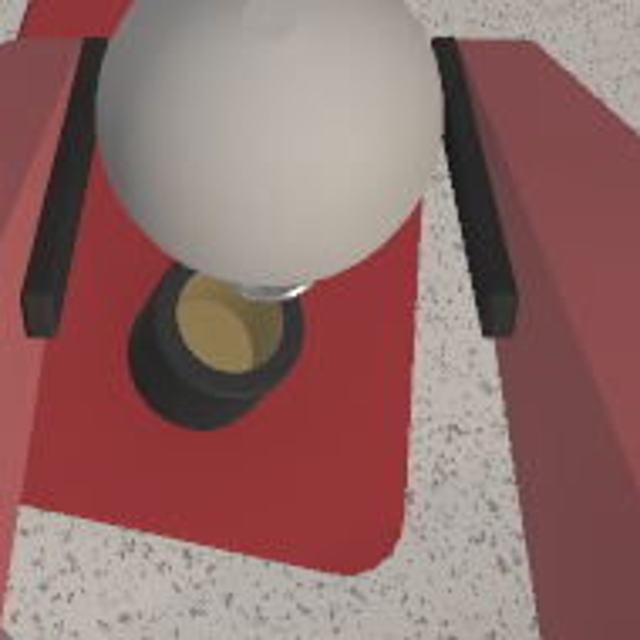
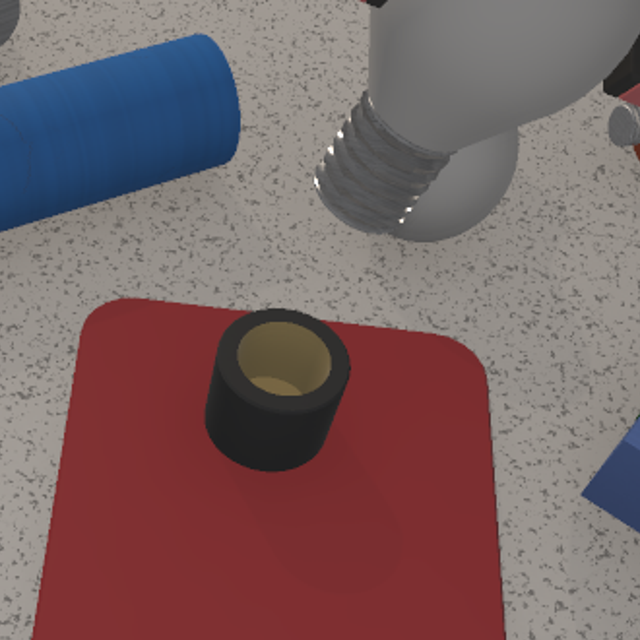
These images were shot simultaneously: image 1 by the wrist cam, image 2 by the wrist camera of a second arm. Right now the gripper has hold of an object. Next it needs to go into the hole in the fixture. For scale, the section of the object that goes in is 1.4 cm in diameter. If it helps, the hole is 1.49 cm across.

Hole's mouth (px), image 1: [230, 316]
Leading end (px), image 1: [269, 243]
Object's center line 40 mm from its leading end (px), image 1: [269, 62]
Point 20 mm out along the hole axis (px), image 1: [277, 259]
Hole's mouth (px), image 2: [284, 358]
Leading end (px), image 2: [356, 199]
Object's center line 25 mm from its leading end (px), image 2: [472, 32]
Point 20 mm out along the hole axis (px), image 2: [311, 265]
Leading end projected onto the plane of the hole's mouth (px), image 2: [308, 345]
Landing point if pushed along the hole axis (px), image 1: [199, 332]
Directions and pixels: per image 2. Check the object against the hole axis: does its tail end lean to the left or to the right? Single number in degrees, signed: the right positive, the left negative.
16
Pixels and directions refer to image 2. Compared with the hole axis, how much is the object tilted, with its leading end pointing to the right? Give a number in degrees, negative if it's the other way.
-16
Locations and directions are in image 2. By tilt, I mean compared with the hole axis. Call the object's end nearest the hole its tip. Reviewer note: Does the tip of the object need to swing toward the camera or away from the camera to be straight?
The tip needs to swing 9° away from the camera.
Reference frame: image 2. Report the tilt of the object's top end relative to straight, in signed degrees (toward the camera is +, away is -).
-9°
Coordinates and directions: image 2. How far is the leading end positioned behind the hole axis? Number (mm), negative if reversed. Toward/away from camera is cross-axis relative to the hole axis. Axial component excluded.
3.9
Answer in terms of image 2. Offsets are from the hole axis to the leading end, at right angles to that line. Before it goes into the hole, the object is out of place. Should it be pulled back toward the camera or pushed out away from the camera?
Pulled back
